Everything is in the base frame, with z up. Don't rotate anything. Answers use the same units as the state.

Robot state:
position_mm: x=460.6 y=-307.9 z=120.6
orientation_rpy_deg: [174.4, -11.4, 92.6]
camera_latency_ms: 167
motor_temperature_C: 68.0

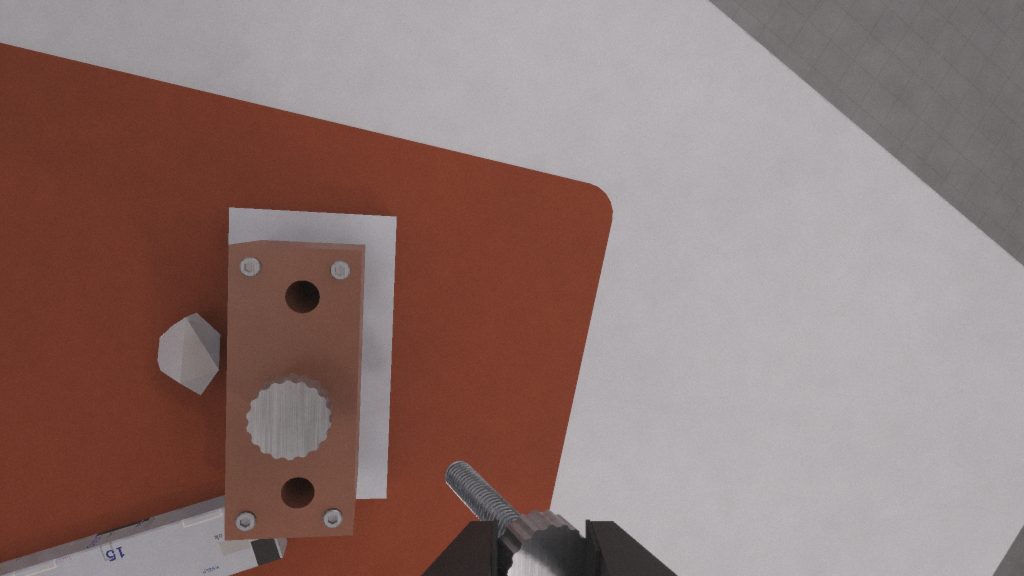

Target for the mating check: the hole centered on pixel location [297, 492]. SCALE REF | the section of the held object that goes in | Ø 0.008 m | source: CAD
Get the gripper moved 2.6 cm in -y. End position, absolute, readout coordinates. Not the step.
x=460.6 y=-333.9 z=120.6
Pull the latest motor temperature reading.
68.0 C
